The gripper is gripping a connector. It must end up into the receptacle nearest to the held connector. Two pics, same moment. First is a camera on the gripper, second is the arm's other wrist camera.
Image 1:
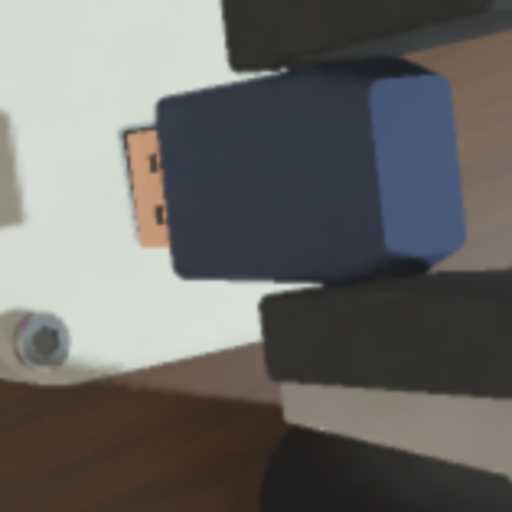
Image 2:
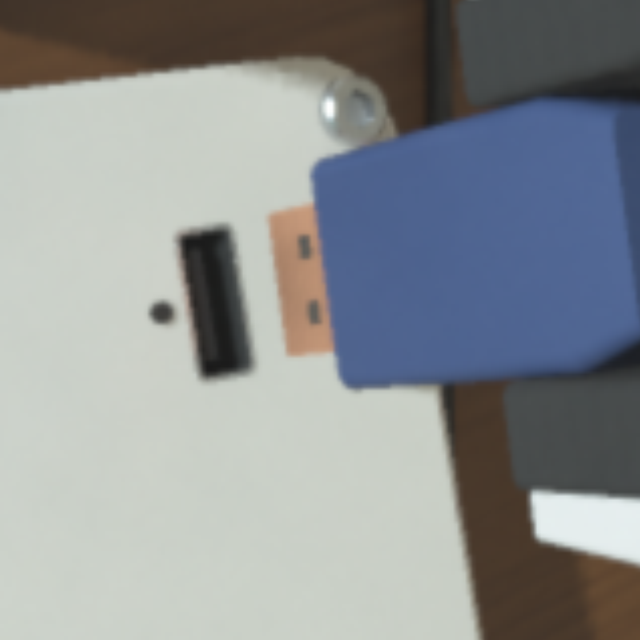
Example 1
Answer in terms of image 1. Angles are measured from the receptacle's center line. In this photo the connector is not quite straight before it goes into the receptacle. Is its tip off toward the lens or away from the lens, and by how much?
Away from the lens, 2°

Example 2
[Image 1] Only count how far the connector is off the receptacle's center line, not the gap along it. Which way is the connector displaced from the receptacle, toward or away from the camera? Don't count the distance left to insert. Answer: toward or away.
toward

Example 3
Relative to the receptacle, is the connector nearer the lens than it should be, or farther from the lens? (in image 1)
Nearer

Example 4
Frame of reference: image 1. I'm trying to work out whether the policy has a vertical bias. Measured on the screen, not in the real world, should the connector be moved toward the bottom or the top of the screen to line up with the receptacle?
Top
